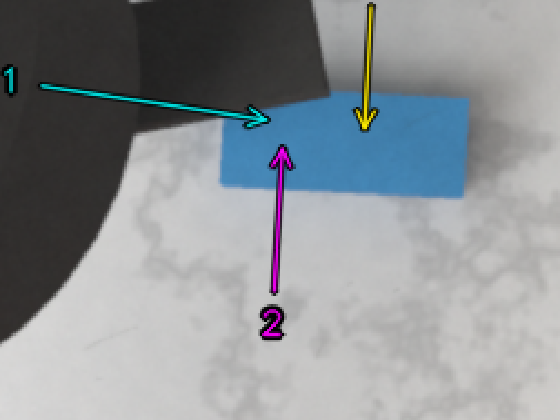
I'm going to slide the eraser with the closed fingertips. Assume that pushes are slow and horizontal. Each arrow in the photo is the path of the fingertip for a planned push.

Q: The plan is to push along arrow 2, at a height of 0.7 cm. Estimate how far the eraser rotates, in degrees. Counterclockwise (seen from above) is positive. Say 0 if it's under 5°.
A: -25
